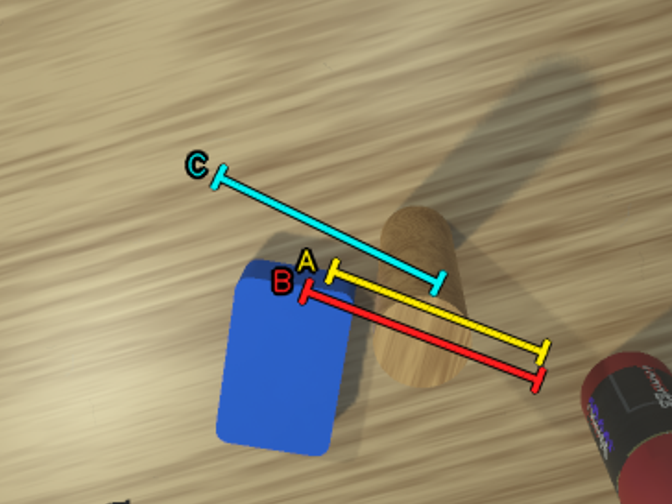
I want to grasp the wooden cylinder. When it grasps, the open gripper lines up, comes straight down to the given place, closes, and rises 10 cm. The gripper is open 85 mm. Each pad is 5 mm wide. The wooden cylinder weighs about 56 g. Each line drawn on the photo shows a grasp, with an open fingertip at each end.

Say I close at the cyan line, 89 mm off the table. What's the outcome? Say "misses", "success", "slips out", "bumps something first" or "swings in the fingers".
bumps something first
